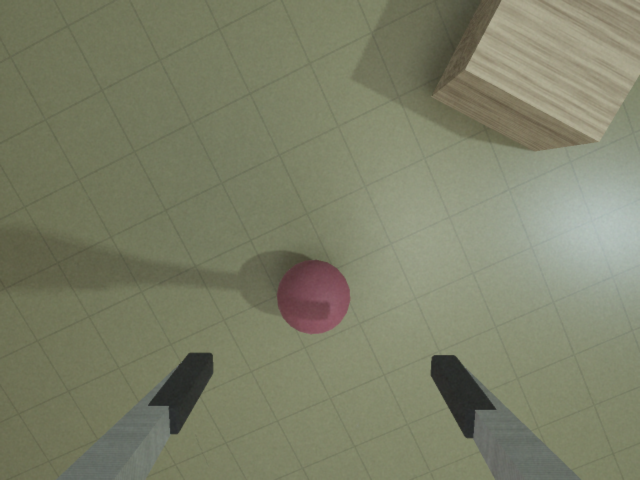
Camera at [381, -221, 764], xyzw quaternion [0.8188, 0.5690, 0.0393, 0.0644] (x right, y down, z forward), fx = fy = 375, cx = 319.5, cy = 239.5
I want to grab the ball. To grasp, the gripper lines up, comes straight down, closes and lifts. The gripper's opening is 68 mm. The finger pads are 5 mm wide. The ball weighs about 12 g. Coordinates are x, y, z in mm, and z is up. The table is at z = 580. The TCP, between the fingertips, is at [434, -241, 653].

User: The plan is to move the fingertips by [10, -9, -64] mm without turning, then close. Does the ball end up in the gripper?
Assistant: No

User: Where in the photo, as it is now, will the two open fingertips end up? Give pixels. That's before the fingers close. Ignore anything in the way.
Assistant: [242, 324] and [381, 325]

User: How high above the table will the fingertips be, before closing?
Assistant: 9 mm
